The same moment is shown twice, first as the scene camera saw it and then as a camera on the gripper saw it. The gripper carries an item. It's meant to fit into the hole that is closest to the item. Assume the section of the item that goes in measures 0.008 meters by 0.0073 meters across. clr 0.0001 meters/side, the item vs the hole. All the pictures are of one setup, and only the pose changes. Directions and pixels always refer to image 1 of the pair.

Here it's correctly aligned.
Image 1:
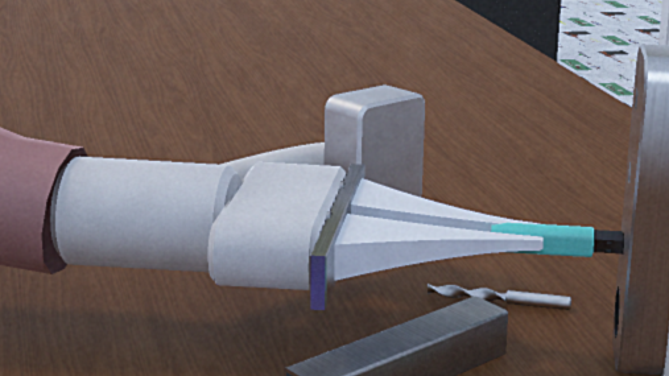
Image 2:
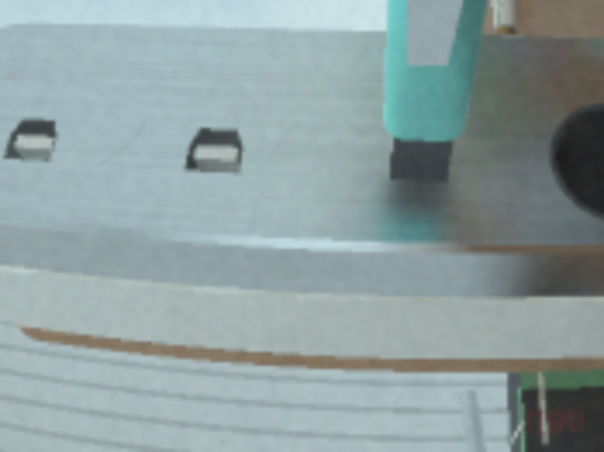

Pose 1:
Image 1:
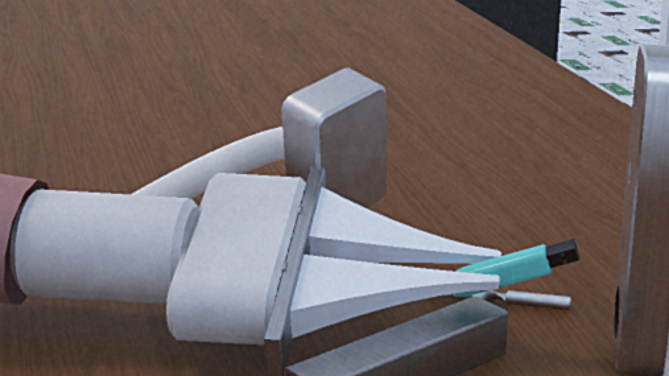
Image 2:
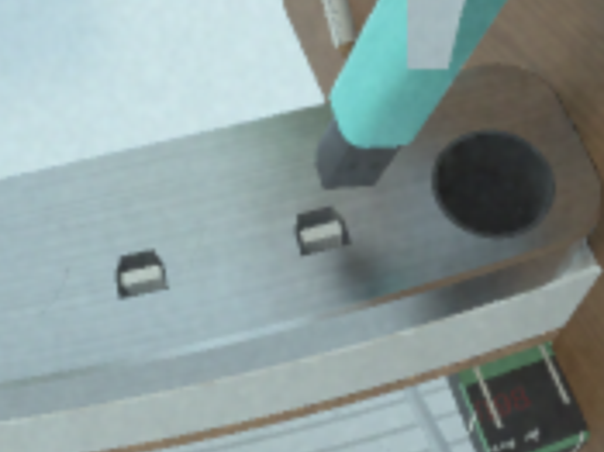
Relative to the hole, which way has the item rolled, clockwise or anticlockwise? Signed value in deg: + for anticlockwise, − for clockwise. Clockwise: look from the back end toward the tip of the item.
+1
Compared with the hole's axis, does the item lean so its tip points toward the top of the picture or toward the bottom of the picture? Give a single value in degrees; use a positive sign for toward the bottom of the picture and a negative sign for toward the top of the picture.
-19
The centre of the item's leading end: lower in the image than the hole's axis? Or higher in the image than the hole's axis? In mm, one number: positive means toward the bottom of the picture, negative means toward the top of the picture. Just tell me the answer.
+3.7
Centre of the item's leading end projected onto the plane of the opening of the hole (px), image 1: [622, 253]
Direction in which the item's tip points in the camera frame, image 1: [0.96, -0.27, -0.10]

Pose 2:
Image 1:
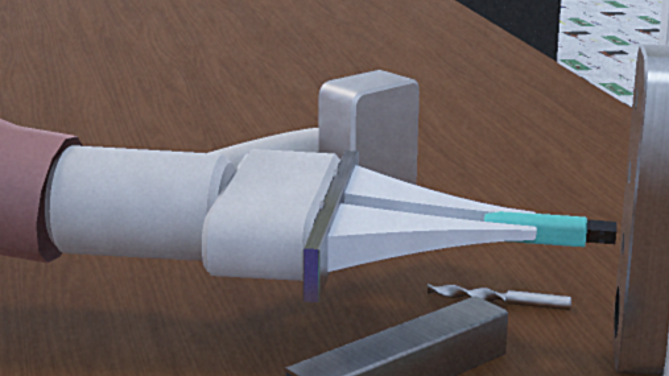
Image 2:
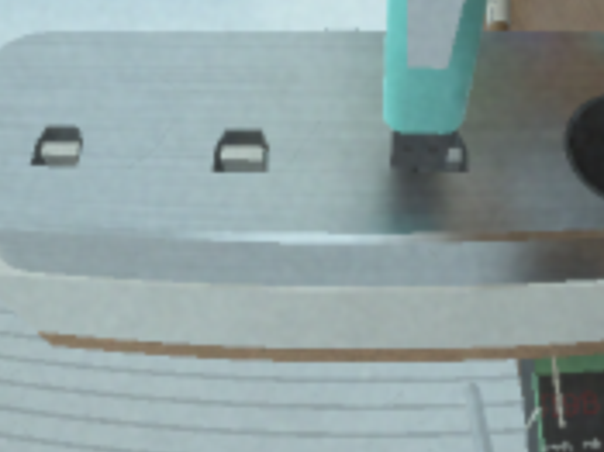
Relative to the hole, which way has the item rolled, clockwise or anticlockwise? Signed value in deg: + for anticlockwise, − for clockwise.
-2
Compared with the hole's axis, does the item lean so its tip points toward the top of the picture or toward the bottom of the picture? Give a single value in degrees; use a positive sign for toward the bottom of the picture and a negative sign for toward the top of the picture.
+1
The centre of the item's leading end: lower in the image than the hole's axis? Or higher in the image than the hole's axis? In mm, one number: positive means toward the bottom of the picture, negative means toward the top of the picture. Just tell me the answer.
-3.7
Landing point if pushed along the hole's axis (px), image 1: [623, 234]
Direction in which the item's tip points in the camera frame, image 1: [1.00, 0.07, -0.01]

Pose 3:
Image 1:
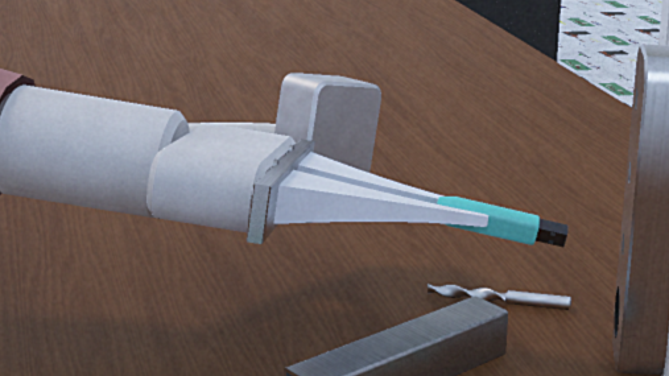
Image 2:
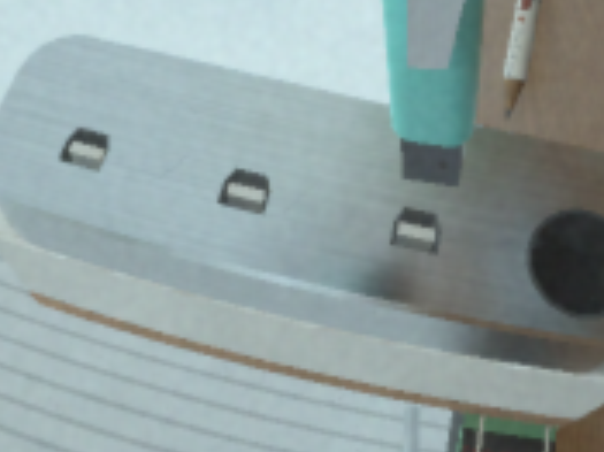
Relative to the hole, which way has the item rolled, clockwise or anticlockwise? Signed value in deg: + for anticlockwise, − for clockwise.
-2
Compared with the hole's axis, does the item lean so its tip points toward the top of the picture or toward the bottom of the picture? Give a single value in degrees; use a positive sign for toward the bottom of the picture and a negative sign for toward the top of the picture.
+10
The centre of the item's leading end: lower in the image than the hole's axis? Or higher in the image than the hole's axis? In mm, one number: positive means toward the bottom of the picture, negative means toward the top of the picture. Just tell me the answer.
-1.3
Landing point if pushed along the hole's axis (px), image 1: [623, 240]
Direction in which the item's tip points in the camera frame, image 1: [0.97, 0.23, 0.10]

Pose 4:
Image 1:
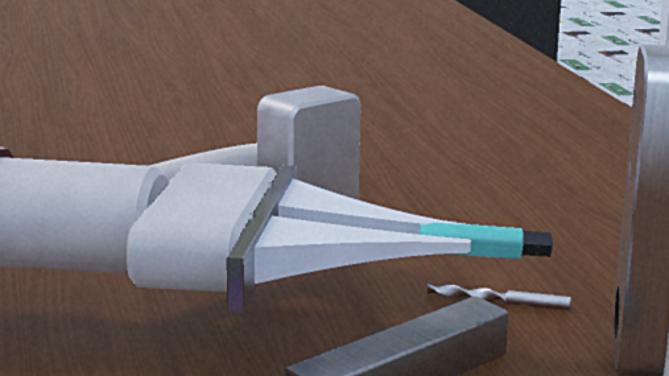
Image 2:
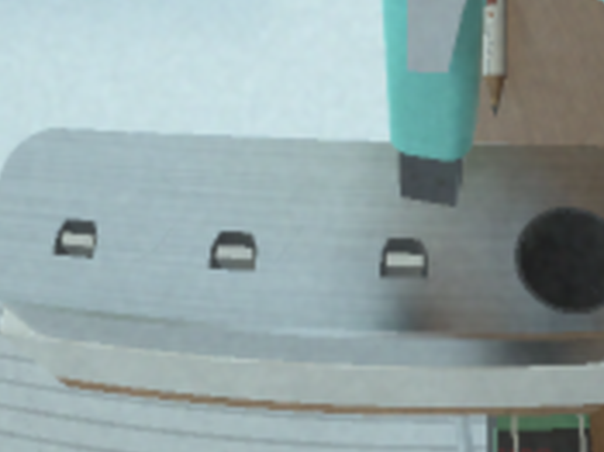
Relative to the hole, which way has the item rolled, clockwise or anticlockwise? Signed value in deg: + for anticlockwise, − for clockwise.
-13
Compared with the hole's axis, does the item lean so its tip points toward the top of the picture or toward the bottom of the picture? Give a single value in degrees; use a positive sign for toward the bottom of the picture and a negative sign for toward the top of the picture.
+1
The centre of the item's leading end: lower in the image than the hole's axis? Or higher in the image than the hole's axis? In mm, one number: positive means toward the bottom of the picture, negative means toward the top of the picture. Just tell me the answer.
+2.5
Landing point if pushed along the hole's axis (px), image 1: [622, 250]
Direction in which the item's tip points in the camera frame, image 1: [0.98, 0.08, 0.15]

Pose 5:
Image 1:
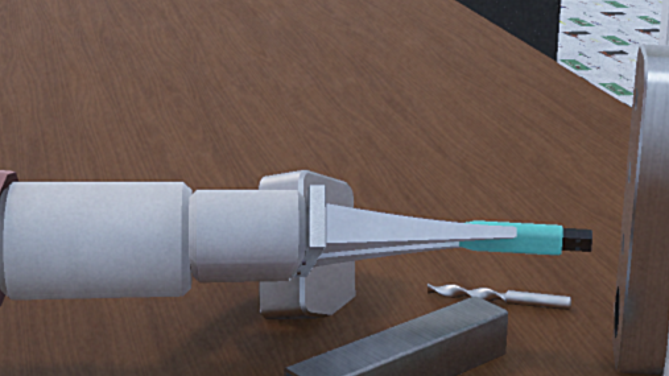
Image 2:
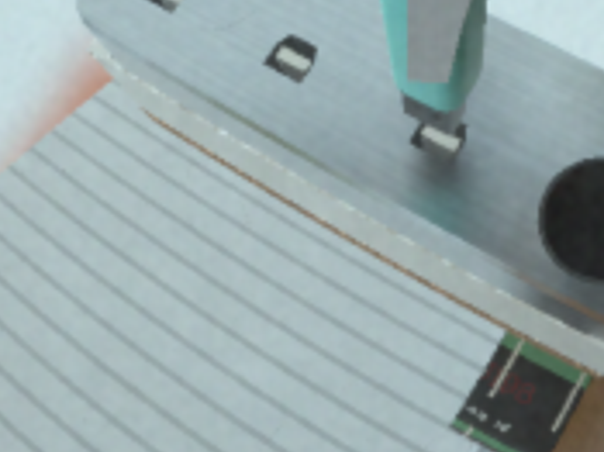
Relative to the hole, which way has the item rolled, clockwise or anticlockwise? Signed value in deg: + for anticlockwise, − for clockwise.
0
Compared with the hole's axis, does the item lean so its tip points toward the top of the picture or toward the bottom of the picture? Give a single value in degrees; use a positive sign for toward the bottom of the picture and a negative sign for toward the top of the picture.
0
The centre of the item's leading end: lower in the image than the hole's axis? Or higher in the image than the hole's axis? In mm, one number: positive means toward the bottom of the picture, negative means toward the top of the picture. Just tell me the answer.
0.0
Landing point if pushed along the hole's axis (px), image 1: [623, 243]
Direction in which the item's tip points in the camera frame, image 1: [1.00, 0.06, 0.03]
